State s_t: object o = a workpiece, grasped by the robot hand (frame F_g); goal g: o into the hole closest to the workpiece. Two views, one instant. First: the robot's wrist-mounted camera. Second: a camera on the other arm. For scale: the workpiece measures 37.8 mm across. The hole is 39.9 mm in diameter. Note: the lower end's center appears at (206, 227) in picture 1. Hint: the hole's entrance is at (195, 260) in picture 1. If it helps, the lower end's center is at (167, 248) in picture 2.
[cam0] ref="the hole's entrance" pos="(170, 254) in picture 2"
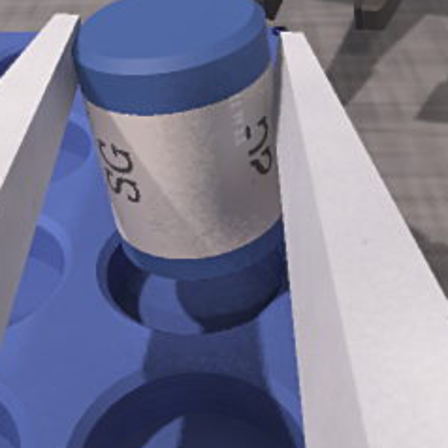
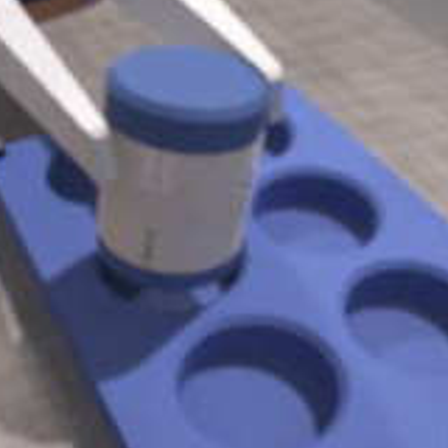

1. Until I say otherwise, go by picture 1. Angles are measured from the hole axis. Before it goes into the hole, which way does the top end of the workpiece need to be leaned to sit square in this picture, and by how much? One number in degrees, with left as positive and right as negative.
-7°
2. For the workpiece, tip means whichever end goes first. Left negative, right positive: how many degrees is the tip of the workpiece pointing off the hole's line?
7°
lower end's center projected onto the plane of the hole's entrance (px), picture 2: (167, 265)
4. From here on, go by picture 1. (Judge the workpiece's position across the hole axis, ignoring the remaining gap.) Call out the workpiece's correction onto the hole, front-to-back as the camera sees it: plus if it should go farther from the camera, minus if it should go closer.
-3.7 mm
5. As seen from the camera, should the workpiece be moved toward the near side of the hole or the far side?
near
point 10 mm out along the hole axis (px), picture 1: (193, 225)
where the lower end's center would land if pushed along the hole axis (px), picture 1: (206, 248)
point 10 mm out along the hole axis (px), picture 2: (169, 226)
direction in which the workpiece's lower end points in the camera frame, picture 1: [0.14, 0.86, 0.49]
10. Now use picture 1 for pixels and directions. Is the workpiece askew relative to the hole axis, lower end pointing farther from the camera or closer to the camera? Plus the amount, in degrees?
0°
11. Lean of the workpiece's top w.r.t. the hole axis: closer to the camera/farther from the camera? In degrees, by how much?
0°
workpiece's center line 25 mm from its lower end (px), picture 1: (188, 133)
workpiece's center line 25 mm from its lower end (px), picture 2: (177, 170)
